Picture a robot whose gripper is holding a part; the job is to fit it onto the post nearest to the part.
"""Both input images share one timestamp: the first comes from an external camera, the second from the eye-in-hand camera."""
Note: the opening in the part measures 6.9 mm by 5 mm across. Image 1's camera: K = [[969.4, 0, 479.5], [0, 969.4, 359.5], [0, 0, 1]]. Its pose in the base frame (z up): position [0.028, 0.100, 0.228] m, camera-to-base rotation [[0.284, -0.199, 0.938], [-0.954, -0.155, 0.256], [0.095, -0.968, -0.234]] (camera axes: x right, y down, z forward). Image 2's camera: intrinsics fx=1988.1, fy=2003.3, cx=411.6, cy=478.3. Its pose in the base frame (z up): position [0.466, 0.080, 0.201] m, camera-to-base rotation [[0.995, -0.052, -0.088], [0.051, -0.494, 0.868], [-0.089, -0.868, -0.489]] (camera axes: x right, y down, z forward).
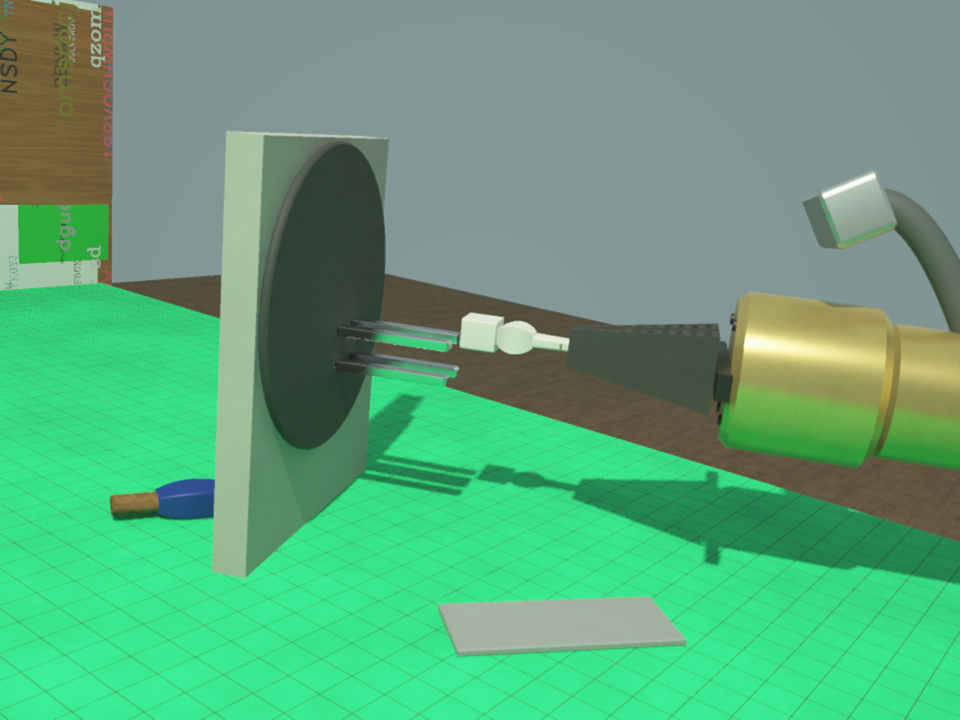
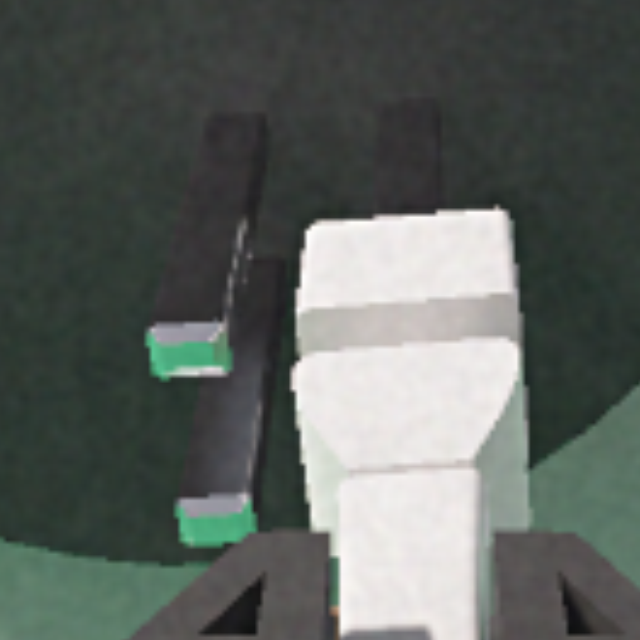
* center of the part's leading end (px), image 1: (465,330)
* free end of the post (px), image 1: (460,338)
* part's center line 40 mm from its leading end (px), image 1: (549,342)
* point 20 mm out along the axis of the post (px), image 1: (502,344)
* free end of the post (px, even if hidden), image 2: (408,338)
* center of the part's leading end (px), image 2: (415,298)
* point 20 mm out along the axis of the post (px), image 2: (407,457)
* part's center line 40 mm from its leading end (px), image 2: (413,565)
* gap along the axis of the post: 1 mm
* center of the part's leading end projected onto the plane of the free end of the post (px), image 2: (415,290)
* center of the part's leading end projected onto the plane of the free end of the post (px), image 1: (462,329)
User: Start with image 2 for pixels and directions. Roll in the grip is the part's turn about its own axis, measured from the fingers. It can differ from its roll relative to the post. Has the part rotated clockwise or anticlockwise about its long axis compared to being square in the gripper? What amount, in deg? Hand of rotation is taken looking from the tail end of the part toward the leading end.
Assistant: anticlockwise, 5°
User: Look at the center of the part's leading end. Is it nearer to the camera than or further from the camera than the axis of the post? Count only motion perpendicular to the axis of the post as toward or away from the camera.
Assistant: nearer
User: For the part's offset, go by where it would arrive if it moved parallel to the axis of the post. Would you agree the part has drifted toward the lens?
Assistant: Yes
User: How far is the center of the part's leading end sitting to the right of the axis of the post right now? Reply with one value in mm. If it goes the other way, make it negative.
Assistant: 1
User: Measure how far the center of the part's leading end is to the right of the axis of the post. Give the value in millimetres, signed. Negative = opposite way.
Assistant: 1
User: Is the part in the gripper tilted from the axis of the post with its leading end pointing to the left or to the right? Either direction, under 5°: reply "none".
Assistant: none
